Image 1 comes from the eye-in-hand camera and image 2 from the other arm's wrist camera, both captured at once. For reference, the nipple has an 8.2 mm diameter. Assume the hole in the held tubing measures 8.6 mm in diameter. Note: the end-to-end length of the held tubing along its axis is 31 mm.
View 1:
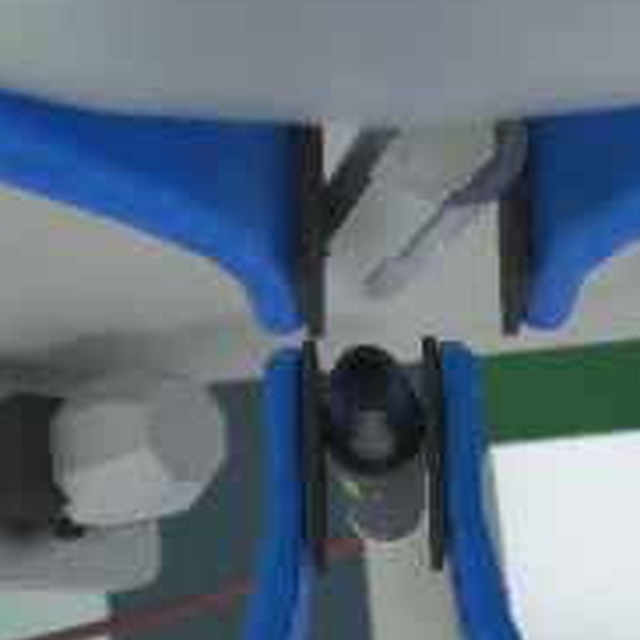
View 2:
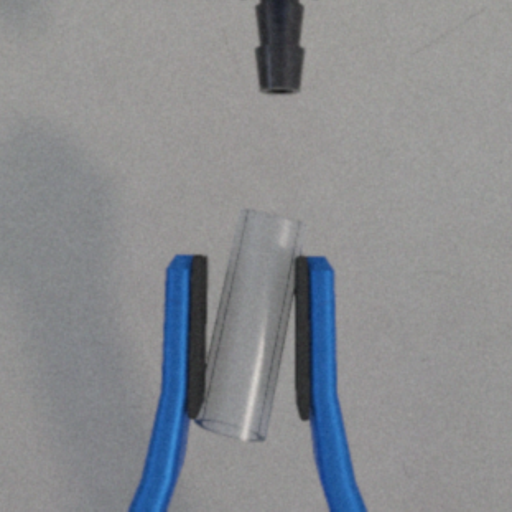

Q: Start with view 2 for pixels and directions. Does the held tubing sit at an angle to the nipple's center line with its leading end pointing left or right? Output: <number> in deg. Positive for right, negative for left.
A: 12

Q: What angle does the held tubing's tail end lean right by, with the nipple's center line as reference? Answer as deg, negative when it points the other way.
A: -12

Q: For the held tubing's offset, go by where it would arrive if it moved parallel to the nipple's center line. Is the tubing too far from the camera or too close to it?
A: Too far from the camera, by 8.9 mm.

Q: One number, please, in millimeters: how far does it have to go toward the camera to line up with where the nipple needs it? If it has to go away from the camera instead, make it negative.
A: +8.9 mm

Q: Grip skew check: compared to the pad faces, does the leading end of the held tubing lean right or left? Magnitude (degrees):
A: 12 degrees right

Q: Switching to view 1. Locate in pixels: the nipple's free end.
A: [366, 378]

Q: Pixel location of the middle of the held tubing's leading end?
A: [368, 238]

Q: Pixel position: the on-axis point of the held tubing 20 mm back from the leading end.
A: [418, 173]

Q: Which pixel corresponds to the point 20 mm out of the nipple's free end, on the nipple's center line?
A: [359, 337]

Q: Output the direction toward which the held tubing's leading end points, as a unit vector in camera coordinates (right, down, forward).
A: [-0.15, 0.27, 0.95]

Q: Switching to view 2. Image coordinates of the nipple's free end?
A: [279, 91]

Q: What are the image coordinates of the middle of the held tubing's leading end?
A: [273, 216]

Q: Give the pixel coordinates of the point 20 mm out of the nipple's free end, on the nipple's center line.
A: [280, 226]

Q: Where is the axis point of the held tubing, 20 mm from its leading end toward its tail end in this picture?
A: [245, 351]

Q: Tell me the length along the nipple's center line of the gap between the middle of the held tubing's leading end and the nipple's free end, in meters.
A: 0.0182

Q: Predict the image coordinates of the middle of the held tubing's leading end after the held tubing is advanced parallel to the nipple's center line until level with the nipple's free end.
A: [273, 101]

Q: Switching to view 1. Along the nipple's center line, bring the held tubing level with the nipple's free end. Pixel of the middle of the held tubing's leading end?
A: [373, 284]

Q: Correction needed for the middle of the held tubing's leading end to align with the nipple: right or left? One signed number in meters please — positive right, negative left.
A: -0.0008

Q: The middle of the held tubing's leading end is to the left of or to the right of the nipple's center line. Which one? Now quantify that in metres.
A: 0.0008 m right
